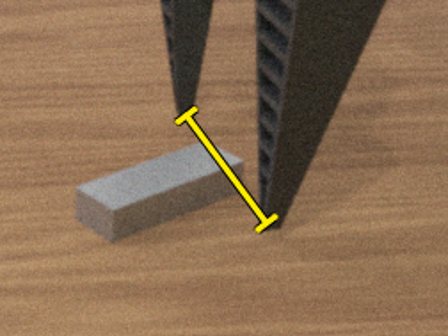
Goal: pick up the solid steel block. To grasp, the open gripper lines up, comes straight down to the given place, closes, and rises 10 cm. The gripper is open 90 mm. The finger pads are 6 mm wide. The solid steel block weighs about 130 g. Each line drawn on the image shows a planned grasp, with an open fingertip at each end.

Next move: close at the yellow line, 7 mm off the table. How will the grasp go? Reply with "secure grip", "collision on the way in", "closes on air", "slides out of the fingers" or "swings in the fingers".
slides out of the fingers
